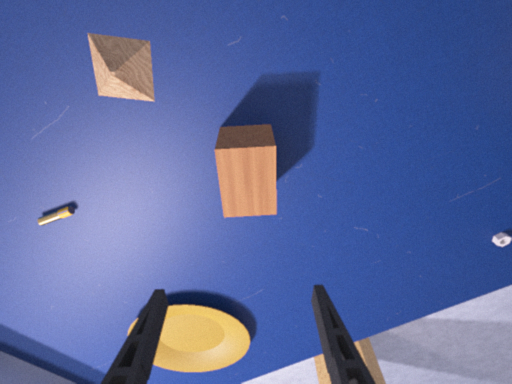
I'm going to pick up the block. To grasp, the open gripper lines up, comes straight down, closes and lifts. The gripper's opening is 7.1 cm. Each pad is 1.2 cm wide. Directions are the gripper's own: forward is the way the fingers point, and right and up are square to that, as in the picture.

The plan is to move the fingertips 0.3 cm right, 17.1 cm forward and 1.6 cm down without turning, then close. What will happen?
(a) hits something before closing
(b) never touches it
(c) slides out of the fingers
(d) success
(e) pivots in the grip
d

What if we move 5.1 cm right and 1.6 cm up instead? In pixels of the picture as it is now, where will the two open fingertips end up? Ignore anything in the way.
[272, 271] and [425, 267]

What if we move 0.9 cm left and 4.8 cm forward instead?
[171, 231] and [283, 229]
